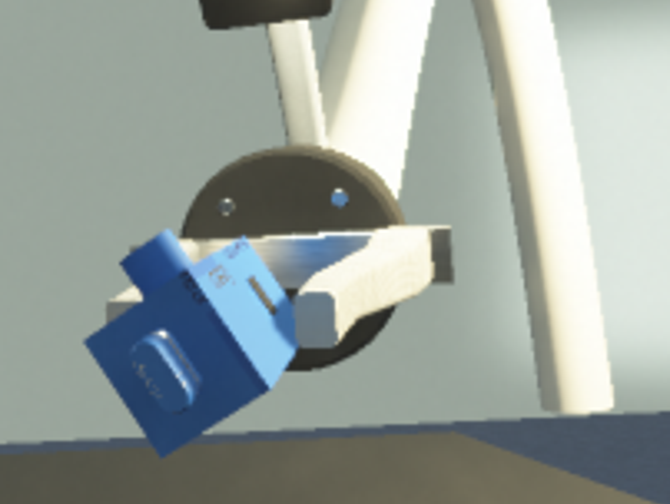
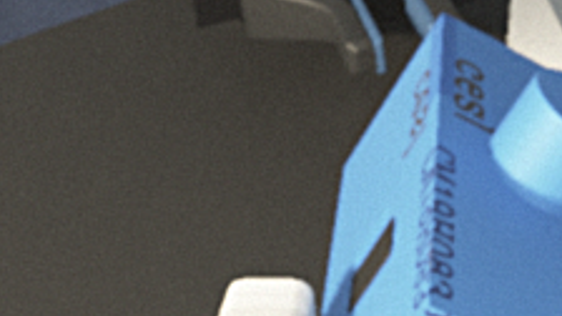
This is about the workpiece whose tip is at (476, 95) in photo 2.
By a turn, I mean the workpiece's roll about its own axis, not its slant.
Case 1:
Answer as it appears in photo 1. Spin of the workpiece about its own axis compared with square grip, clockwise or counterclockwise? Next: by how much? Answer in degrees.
Counterclockwise, 31°
